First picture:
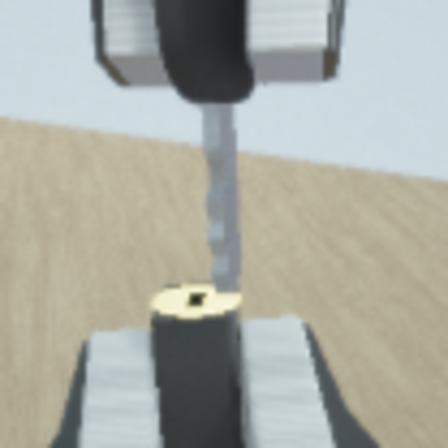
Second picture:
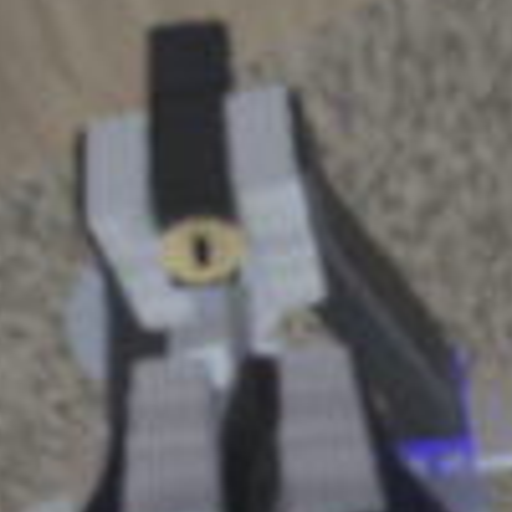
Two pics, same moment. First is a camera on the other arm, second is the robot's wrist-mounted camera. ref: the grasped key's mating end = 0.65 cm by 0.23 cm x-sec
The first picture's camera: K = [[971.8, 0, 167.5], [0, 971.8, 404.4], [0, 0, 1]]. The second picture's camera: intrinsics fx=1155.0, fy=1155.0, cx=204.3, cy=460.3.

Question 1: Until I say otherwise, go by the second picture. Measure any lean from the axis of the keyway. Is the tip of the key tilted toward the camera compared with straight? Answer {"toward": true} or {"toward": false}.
{"toward": false}

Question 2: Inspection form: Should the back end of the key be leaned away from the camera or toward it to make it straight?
The back end should be leaned 11° away from the camera.

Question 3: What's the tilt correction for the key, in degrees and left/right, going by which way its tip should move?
2° left

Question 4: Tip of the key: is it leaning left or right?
Right.

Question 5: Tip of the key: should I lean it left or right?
Left.

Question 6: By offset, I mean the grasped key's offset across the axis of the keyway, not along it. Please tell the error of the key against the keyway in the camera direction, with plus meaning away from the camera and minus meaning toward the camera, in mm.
+5 mm

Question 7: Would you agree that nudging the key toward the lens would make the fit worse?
No

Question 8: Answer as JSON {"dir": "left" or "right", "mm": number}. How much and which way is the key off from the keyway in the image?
{"dir": "right", "mm": 5}

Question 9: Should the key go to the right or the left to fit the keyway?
It should go to the left.
